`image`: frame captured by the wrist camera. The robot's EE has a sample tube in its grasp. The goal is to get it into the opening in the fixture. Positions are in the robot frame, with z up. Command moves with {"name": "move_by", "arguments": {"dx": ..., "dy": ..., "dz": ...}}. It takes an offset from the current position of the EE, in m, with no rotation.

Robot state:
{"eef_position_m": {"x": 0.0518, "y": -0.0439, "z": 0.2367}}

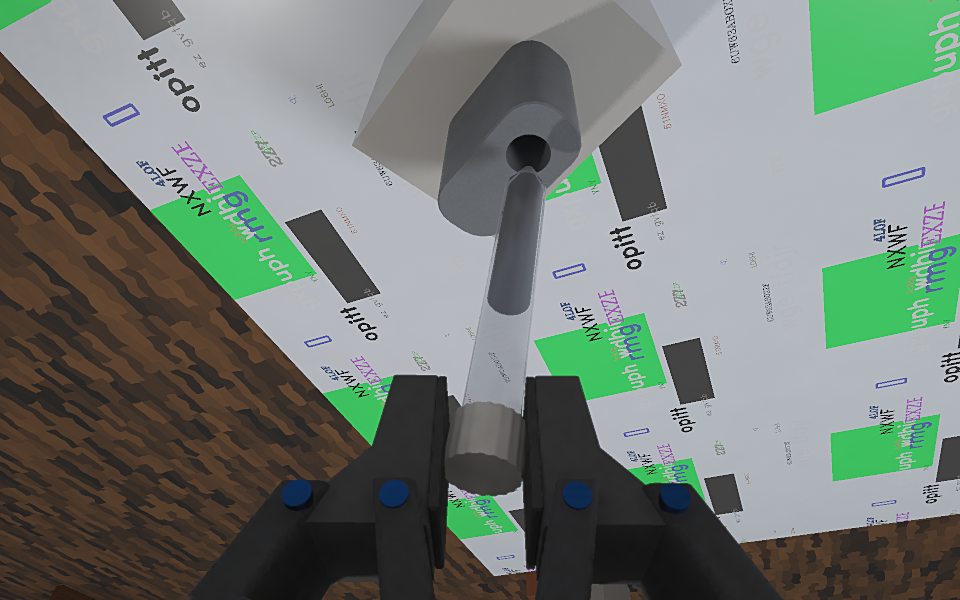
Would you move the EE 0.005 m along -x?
{"name": "move_by", "arguments": {"dx": -0.0050, "dy": 0.0000, "dz": 0.0000}}
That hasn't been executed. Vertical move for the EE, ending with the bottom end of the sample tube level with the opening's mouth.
{"name": "move_by", "arguments": {"dx": 0.0000, "dy": 0.0000, "dz": -0.0107}}
